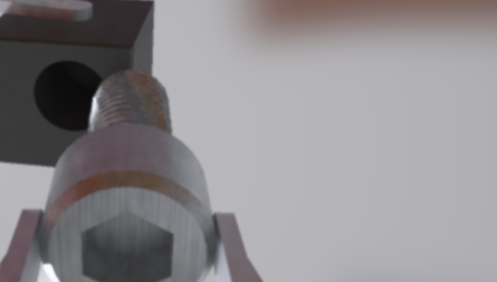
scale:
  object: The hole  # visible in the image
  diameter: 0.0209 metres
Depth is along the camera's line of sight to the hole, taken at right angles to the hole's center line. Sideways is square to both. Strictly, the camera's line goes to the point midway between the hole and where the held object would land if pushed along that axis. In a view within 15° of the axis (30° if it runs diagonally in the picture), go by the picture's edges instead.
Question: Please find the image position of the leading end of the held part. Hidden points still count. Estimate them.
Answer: (131, 103)

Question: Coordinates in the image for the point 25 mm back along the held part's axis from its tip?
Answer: (129, 148)

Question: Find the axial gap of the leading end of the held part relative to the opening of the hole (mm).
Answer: 3 mm

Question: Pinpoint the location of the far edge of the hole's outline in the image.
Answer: (57, 127)

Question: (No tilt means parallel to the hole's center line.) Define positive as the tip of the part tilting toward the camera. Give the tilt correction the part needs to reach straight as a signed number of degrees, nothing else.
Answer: 4.0

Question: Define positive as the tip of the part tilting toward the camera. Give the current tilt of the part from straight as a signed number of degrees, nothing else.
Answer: -4.0

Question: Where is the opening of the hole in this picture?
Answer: (70, 96)

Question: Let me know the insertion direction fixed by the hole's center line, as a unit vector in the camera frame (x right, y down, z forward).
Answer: [0.17, -0.46, 0.87]

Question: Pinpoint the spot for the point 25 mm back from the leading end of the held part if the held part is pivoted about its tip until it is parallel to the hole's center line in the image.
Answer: (113, 149)

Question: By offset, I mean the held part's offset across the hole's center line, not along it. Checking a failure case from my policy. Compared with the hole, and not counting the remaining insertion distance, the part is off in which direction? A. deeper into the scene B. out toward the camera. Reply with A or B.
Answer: B

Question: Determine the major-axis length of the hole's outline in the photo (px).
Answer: 78 px

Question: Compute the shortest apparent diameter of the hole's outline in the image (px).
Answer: 68 px

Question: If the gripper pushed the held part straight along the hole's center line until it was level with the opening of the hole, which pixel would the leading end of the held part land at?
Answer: (133, 98)

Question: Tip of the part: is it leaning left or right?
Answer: Left.

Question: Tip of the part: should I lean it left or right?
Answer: Right.

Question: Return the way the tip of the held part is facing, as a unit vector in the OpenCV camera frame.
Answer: [0.02, -0.46, 0.89]
